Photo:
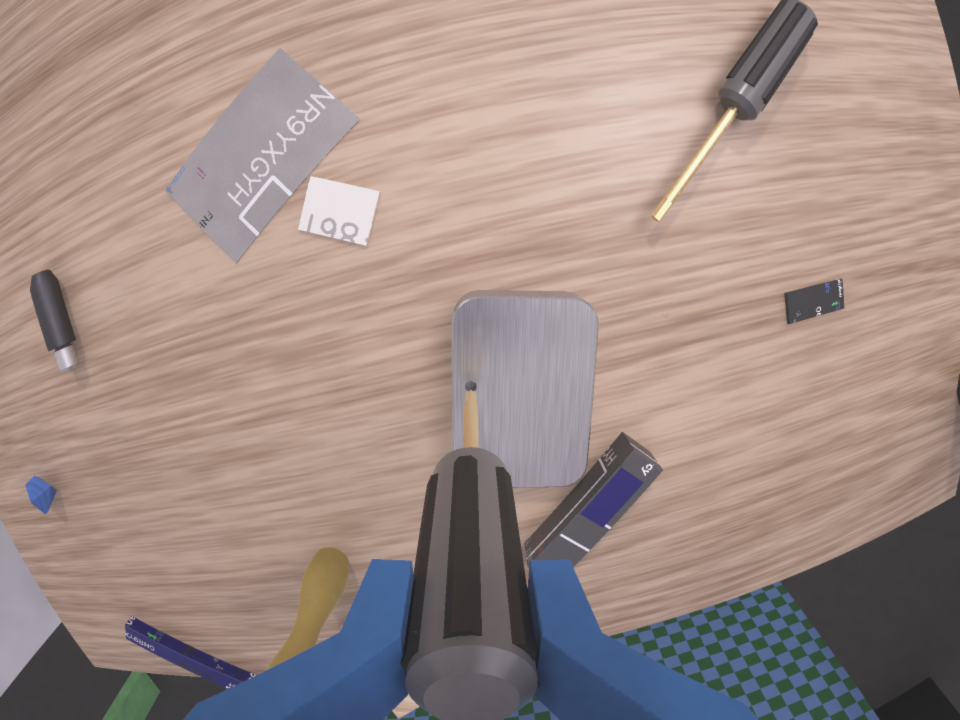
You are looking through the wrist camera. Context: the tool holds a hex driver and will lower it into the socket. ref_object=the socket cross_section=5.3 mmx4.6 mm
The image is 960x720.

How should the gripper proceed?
It's lined up and straight, so slide it straight in.
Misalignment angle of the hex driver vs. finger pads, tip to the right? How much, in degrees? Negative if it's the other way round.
0
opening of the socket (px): (470, 386)
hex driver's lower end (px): (470, 395)
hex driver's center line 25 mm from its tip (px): (470, 420)
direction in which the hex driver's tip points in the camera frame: [-0.02, -0.27, 0.96]
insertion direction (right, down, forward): [-0.01, -0.27, 0.96]
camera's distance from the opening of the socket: 21.2 cm
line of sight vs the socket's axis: 18°
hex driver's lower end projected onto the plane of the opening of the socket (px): (470, 386)
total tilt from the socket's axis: 0°
